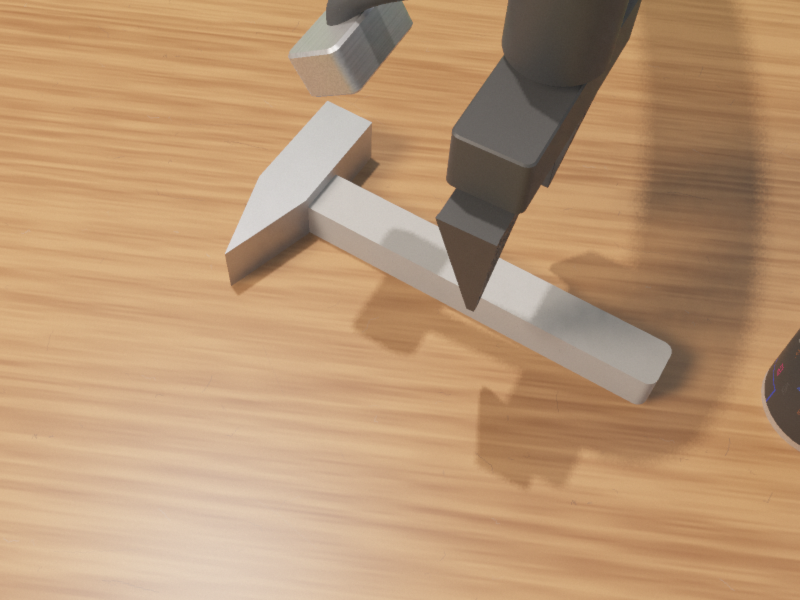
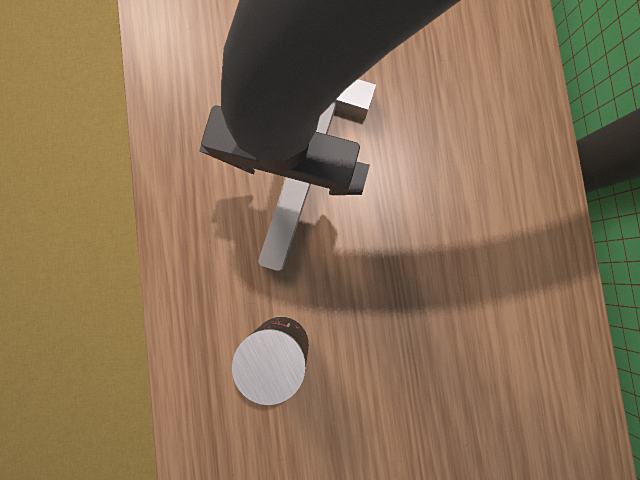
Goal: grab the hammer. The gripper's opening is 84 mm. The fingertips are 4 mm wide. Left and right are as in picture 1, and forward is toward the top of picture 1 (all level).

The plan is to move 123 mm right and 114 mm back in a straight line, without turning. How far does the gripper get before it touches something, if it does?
About 144 mm
